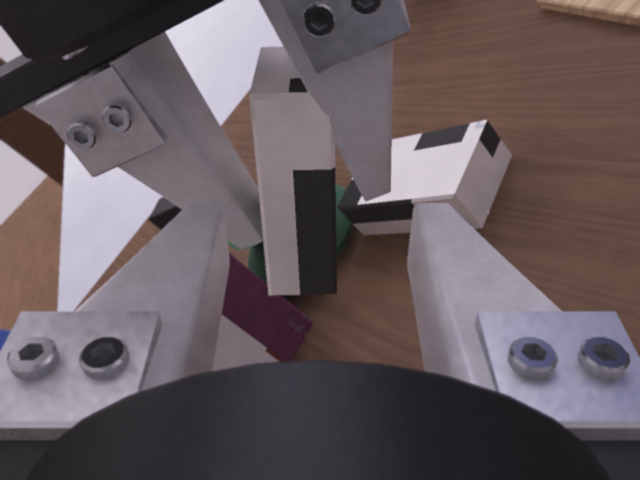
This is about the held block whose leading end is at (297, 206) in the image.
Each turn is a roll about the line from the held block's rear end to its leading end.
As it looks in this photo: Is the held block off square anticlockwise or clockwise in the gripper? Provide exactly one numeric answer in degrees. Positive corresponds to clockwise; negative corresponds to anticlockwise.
24
